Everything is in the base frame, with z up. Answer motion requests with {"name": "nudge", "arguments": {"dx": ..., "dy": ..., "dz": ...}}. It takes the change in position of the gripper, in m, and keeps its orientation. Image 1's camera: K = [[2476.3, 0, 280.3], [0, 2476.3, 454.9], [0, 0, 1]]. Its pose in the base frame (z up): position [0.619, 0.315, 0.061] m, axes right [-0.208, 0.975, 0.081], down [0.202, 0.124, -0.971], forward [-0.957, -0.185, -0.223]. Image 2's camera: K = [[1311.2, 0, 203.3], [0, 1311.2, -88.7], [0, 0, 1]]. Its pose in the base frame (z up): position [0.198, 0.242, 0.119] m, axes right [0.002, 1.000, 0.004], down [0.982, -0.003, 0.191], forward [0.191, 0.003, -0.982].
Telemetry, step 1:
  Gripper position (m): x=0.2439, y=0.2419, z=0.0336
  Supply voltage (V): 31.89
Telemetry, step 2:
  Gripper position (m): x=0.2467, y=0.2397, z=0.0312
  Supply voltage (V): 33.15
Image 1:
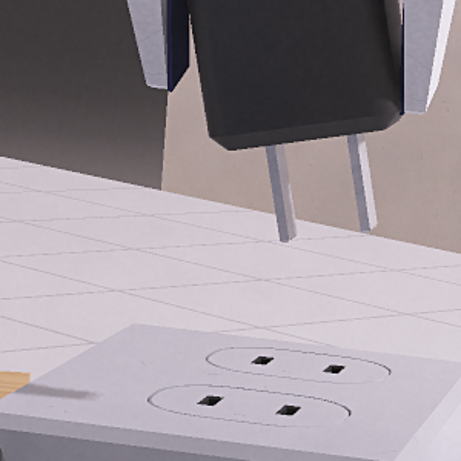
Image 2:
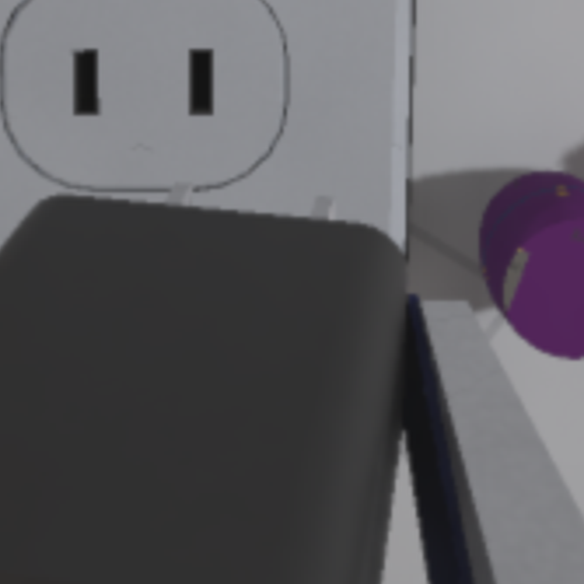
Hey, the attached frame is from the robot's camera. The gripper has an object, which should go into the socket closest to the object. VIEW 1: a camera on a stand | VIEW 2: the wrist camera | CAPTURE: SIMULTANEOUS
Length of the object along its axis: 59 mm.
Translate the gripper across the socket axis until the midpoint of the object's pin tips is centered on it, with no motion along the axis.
{"name": "nudge", "arguments": {"dx": -0.0033, "dy": -0.0110, "dz": 0.0000}}
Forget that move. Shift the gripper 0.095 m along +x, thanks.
{"name": "nudge", "arguments": {"dx": 0.0950, "dy": 0.0000, "dz": 0.0000}}
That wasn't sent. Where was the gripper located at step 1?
x=0.2439, y=0.2419, z=0.0336
